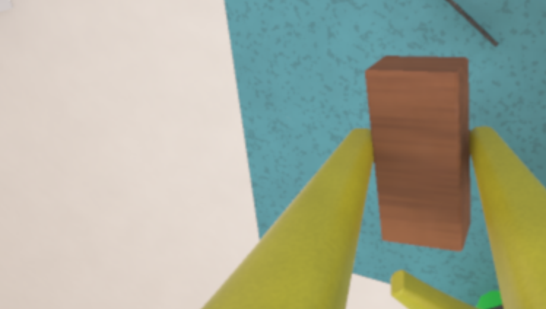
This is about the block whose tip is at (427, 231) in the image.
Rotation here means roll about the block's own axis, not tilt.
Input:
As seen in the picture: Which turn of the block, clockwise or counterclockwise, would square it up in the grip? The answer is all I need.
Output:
counterclockwise
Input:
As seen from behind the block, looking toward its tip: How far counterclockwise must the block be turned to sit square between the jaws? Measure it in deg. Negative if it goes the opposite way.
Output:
16
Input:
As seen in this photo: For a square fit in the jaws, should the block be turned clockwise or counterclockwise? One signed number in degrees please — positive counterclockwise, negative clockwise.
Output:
16
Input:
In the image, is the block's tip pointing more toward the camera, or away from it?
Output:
away
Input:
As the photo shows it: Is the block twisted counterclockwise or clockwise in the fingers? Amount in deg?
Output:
16° clockwise
